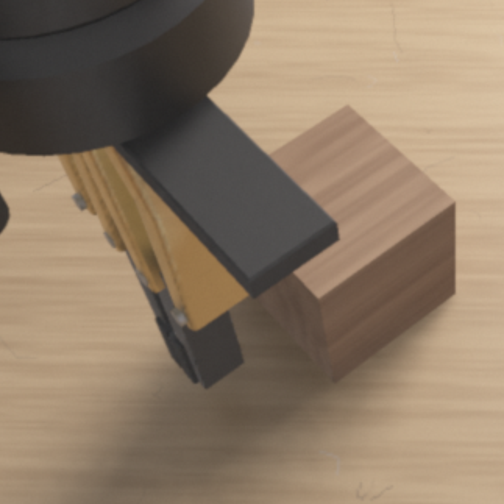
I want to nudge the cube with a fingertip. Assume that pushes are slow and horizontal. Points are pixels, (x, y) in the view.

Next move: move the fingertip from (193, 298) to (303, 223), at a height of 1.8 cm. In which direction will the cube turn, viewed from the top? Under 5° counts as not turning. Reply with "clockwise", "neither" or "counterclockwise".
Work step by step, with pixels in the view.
In the view, it goes mostly right.
The center of mass is at (341, 244). Projected to the push's height, it's at (343, 255).
The push's line passes above the center of mass.
Pushing right, above the center of mass, turns it clockwise.
Answer: clockwise
